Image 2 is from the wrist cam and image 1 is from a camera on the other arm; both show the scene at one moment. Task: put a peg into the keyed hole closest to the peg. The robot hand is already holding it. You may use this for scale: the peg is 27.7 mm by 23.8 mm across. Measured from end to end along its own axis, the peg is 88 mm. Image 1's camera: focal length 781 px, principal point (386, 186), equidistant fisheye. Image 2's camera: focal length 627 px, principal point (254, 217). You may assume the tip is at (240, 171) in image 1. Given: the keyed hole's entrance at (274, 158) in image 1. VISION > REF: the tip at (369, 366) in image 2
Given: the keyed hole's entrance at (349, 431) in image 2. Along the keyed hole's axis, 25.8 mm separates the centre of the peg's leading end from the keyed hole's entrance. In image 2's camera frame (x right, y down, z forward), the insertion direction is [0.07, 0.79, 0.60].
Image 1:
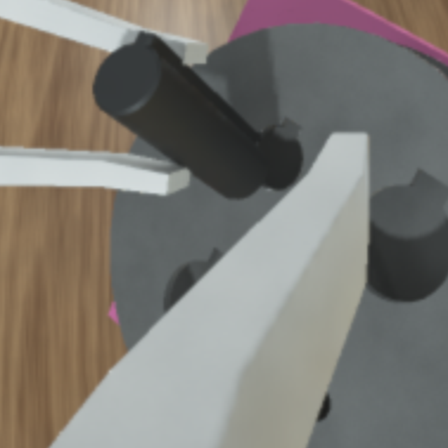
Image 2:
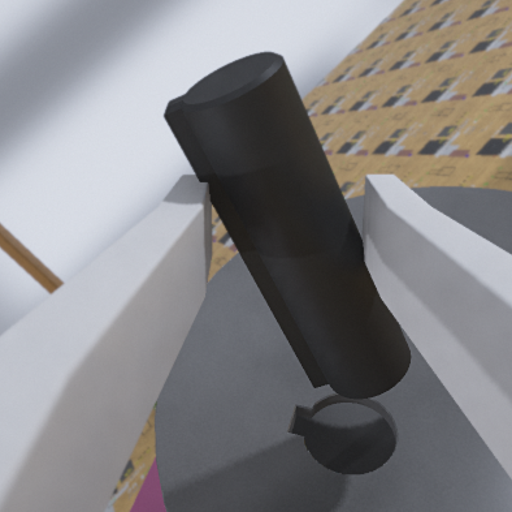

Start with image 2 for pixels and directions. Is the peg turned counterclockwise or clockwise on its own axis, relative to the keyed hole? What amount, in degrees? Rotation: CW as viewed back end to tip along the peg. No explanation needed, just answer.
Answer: counterclockwise, 17 deg

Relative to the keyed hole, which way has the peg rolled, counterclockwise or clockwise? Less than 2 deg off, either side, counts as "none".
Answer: counterclockwise

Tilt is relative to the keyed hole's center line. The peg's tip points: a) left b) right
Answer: b

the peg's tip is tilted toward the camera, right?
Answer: yes

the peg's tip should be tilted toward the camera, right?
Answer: no

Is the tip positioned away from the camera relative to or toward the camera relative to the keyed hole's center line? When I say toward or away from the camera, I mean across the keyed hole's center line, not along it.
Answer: away

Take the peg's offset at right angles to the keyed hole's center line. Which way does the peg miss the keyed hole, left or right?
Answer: right

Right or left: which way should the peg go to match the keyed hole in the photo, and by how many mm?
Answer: Left, 4.6 mm
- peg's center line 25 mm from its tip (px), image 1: (213, 149)
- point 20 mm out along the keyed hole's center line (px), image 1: (246, 157)
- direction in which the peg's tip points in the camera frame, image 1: [0.23, 0.30, 0.93]
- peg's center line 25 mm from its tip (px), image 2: (336, 299)
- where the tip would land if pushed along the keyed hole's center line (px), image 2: (365, 423)
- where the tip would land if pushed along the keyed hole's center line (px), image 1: (277, 171)

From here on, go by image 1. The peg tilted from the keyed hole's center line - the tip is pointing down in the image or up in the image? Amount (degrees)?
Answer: down, 18 deg

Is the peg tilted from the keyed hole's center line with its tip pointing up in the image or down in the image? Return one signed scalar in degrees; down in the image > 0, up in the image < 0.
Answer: 18
